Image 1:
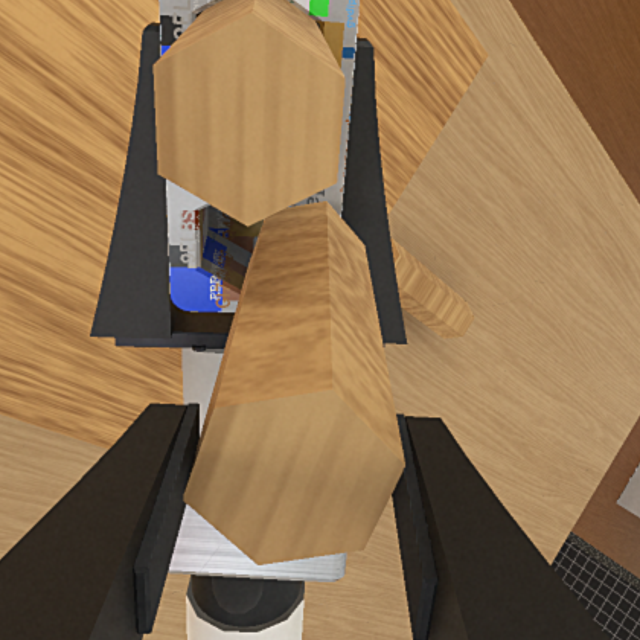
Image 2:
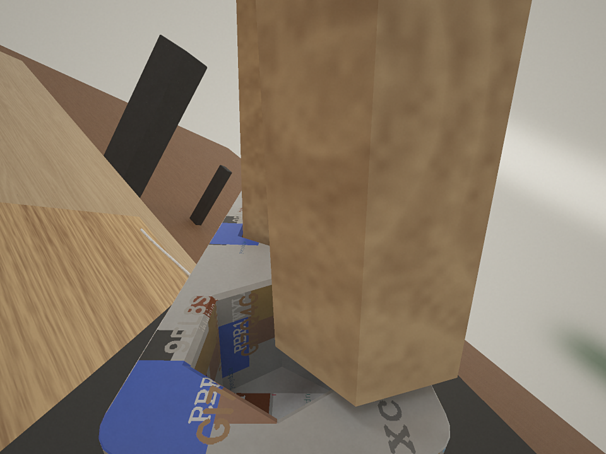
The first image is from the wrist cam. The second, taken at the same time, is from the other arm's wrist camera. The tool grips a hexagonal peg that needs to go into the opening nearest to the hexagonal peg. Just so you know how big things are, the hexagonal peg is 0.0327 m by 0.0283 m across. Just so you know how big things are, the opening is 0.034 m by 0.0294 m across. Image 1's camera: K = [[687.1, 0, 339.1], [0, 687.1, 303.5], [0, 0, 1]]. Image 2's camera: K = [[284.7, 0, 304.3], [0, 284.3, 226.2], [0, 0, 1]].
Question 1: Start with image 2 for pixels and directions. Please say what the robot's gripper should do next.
Tilt the hexagonal peg's tail end 5 deg to the right and 4 deg nearer to the camera, pivoting on its leading end. Twist it 16 deg anticlockwise, as seen from its tail end. Move the hexagonal peg 15 mm to the left. Then push it straight in.
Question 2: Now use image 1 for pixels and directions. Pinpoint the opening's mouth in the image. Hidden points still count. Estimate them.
(253, 243)
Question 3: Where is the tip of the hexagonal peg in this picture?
(306, 254)
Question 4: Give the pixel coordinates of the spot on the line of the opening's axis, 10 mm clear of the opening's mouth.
(252, 257)
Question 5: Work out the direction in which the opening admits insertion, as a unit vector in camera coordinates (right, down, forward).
[-0.09, -0.47, 0.88]
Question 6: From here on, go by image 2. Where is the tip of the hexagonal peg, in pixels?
(362, 328)
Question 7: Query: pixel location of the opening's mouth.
(282, 326)
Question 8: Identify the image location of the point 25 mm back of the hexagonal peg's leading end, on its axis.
(370, 195)
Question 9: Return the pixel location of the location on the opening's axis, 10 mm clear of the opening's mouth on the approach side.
(284, 282)
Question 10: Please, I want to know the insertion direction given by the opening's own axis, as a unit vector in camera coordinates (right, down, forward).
[-0.06, 0.92, 0.39]
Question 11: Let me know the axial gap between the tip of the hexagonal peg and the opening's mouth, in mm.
2
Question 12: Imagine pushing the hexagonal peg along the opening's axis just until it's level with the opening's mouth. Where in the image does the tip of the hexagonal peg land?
(361, 335)
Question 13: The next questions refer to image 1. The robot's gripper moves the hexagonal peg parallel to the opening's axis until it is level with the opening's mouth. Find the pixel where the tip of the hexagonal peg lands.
(306, 252)
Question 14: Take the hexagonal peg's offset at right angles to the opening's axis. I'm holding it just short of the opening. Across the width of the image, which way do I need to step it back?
To the left.
